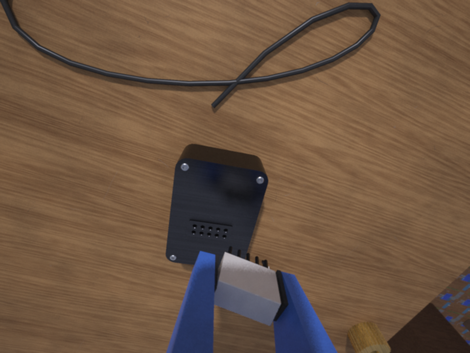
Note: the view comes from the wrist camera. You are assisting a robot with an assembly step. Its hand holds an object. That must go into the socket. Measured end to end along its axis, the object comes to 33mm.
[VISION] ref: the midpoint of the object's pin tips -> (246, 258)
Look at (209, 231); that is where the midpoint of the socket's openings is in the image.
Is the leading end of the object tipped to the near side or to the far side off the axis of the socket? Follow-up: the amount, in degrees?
far side, 15°

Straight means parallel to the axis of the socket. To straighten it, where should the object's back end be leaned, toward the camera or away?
It should be leaned away from the camera.

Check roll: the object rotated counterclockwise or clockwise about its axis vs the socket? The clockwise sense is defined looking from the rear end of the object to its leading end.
clockwise

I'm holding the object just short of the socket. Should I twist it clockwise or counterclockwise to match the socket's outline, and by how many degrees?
Counterclockwise, 8 degrees.

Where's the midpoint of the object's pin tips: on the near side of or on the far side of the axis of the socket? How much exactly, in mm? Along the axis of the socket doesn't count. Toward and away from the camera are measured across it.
near side, 3 mm

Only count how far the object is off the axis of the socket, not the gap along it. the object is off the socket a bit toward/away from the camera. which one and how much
toward, 3 mm

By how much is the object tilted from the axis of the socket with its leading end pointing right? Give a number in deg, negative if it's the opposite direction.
+6

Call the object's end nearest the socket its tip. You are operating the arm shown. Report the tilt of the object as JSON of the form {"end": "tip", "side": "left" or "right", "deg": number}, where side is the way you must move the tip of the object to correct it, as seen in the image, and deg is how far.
{"end": "tip", "side": "left", "deg": 6}

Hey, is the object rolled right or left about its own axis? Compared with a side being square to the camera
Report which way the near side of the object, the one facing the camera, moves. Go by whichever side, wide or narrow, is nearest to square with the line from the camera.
right

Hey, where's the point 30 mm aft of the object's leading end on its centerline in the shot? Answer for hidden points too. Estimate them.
(245, 298)

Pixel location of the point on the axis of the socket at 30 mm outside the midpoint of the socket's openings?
(206, 268)

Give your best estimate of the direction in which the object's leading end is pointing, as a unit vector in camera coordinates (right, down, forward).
[0.06, -0.16, 0.98]

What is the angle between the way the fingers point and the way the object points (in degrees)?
17°

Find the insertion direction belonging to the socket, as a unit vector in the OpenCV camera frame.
[-0.04, -0.42, 0.91]

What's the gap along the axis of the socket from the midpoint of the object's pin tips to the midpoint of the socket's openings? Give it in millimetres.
26 mm

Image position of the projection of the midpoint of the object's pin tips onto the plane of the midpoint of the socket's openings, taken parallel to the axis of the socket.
(243, 227)

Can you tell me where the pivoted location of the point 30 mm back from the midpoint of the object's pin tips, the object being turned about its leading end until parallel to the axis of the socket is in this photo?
(252, 313)
